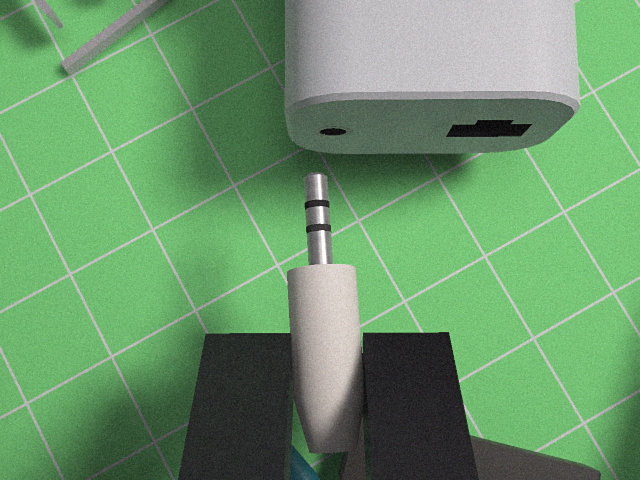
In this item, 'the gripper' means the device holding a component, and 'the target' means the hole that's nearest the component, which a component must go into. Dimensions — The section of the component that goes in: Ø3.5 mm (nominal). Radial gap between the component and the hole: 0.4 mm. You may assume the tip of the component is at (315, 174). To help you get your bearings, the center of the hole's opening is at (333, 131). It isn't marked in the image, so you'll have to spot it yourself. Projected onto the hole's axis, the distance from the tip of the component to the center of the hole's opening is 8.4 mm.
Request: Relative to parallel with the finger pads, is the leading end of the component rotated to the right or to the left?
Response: Left
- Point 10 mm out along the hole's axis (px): (333, 195)
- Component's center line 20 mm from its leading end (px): (324, 313)
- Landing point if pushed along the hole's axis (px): (314, 118)
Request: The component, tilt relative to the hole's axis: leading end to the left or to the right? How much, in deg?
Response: Left, 3°
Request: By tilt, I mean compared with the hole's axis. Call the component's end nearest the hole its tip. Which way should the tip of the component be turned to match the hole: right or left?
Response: Right
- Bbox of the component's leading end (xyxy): [306, 172, 323, 177]
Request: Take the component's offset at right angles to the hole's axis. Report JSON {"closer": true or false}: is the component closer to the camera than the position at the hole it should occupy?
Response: {"closer": true}
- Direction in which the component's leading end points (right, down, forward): [-0.06, -0.97, 0.23]
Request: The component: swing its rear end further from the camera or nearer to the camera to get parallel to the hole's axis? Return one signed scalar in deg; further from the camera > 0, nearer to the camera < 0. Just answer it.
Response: +5
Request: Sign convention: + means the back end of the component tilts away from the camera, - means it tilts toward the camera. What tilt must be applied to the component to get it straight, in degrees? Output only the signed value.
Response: +5
